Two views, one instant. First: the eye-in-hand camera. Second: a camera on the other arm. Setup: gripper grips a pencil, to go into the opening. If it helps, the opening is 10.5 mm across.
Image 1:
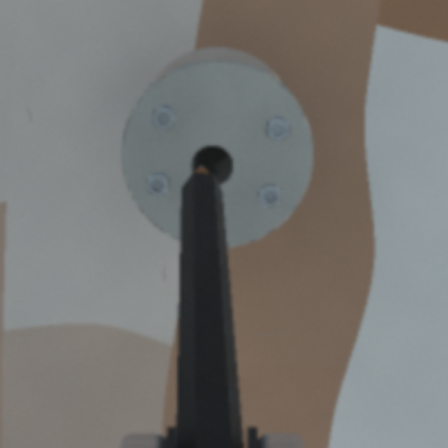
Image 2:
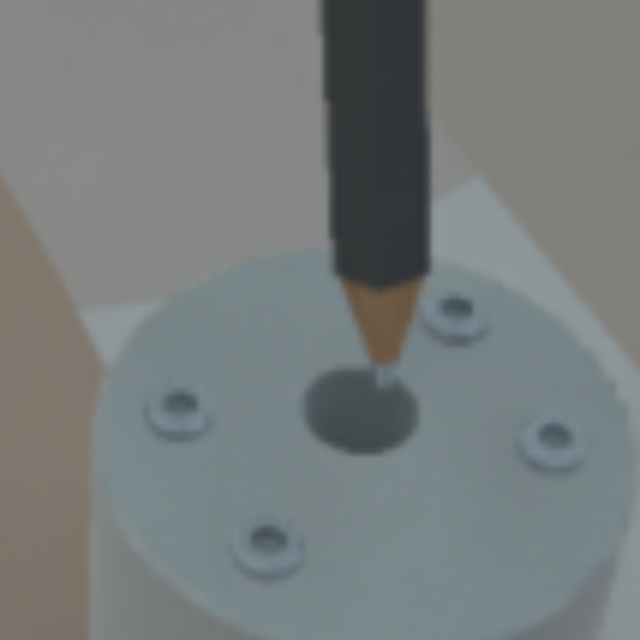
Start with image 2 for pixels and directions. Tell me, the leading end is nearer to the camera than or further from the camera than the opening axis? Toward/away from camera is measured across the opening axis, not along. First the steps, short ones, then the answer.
Leading end at (385, 385), opening at (360, 410)
Gap along the axis ≈ 1.5 mm
Pushed straight in, it lands at (383, 396)
Its miss has a component of 16.7 px further from the camera
Scale that way ≈ 8.33 px/mm
Offset = 16.7 / 8.33 = 2.0 mm
=> Further
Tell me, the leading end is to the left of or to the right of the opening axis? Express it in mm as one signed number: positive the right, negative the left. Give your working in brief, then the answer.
Leading end at (385, 385), opening at (360, 410)
Gap along the axis ≈ 1.5 mm
Pushed straight in, it lands at (383, 396)
Its miss has a component of 21.2 px to the right
Scale that way ≈ 11.29 px/mm
Offset = 21.2 / 11.29 = 1.9 mm
=> 1.9
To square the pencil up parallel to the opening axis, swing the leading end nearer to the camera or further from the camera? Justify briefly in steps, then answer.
If it were straight, the pencil would be seen about 42° from end-on
It's seen about 49° from end-on
Its back end leans 49 - 42 = 7° further from the camera, so its leading end points nearer to the camera
=> Further
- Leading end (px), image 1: (201, 168)
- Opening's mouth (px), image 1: (212, 166)
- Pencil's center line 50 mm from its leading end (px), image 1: (203, 255)
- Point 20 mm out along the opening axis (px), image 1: (212, 181)
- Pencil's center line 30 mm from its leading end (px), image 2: (377, 108)
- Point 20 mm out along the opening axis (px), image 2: (381, 252)
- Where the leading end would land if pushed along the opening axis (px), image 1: (201, 167)
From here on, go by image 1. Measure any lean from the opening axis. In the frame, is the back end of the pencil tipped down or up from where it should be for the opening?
down
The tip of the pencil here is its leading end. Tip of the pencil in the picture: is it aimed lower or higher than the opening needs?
higher
